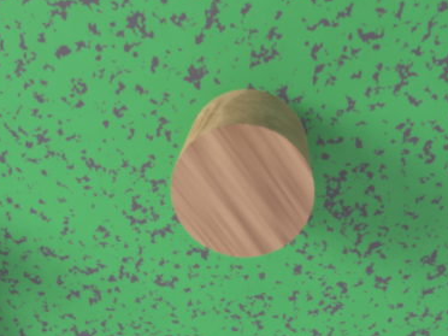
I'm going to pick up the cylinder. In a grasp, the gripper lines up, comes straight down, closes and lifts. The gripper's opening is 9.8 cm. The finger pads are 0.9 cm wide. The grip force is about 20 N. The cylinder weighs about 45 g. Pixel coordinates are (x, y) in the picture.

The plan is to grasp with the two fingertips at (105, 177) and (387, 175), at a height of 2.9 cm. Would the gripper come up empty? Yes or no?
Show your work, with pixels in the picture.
Way in: clear.
The fingers overlap it by 1.6 cm from their tips.
Width at the pads: 4.5 cm
Once gripped, the pads press on it head-on.
Weight: about 45 g
Center of mass: (245, 169), 0.0 cm horizontally from the middle of where it's gripped
The pads can hold that.
Answer: No
